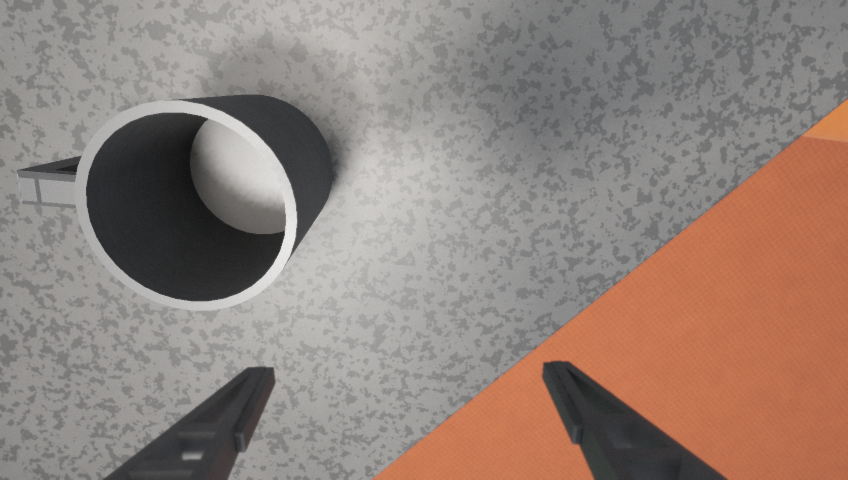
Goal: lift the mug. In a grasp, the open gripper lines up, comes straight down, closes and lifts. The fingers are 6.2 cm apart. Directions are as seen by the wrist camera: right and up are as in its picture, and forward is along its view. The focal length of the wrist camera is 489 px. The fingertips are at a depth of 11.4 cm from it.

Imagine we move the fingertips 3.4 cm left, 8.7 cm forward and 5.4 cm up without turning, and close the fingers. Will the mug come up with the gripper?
Yes.
